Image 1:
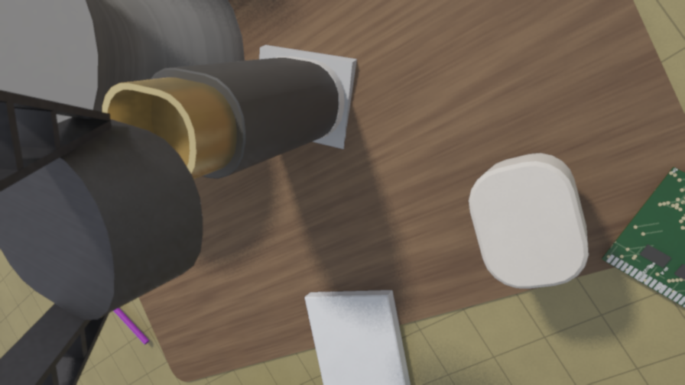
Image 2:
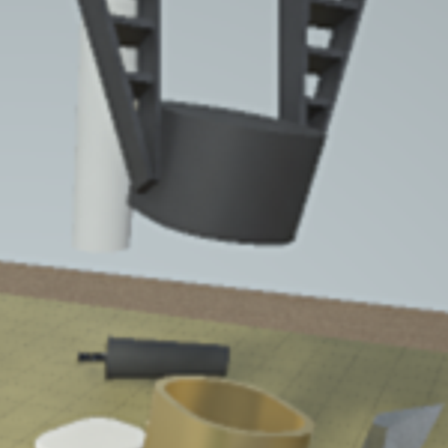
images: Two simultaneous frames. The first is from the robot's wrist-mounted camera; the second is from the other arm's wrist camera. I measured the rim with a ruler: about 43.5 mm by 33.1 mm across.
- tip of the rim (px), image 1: [146, 135]
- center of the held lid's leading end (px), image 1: [134, 197]
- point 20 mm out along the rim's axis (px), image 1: [95, 147]
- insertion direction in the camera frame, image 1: [0.45, -0.29, 0.84]
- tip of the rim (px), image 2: [232, 404]
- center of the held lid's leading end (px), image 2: [207, 220]
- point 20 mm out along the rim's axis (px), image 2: [253, 319]
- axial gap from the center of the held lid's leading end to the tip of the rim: 35.9 mm
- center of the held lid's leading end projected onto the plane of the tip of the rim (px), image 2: [177, 362]
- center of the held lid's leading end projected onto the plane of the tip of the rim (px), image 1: [227, 162]
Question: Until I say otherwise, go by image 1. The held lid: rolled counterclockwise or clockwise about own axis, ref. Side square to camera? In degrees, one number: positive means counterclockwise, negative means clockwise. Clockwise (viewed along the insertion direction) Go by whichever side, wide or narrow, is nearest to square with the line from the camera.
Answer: -27.4
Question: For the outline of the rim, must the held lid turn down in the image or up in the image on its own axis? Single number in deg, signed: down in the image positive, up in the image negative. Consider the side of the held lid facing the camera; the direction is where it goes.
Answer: 0.0
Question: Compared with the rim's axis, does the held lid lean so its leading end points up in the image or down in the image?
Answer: down
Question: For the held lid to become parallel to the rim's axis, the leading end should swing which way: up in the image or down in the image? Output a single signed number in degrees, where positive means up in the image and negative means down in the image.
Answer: +1.8
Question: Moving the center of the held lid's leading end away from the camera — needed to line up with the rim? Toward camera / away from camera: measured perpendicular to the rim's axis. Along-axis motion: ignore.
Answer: yes
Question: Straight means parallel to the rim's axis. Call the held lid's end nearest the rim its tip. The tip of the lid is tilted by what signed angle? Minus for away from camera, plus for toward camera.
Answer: +3.8°
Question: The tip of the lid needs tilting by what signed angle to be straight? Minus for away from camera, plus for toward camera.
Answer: -3.8°
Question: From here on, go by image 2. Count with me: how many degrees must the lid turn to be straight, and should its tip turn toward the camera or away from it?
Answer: 3.6 degrees, toward the camera.
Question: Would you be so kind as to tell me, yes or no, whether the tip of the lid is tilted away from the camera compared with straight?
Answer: Yes
